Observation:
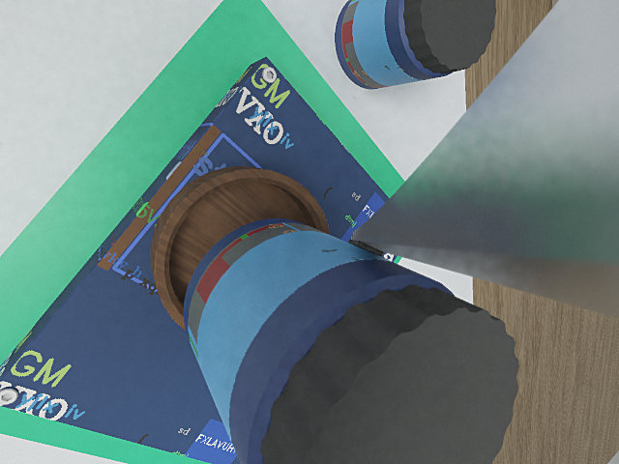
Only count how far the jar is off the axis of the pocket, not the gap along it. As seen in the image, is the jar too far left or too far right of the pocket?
Too far left
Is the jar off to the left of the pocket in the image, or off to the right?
It's off to the left.
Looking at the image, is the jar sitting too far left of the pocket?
Yes
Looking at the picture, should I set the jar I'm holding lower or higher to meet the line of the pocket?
higher
